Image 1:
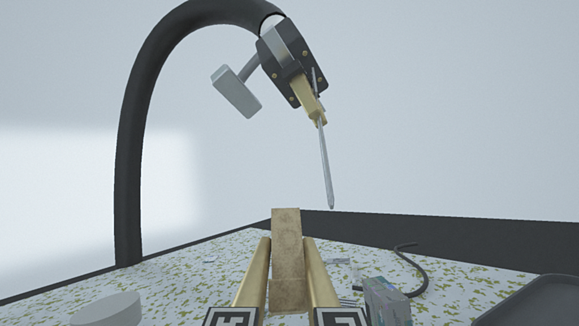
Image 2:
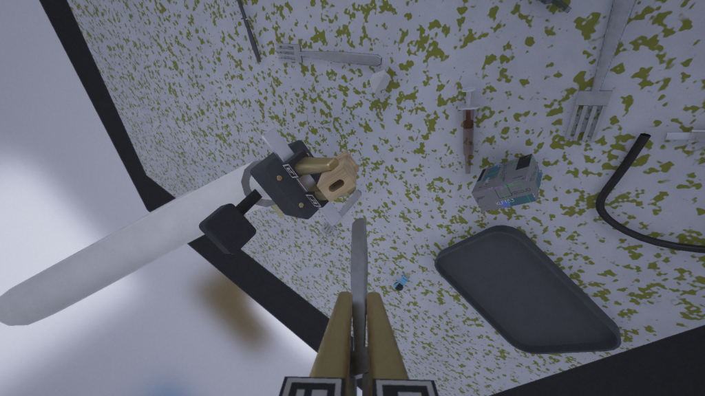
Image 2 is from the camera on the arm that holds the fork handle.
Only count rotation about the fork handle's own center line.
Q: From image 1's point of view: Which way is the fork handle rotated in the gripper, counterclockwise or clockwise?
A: Clockwise
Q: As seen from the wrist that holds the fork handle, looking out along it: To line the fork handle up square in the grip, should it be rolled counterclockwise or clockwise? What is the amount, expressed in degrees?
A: 26 degrees clockwise
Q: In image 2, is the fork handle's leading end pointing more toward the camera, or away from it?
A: Away
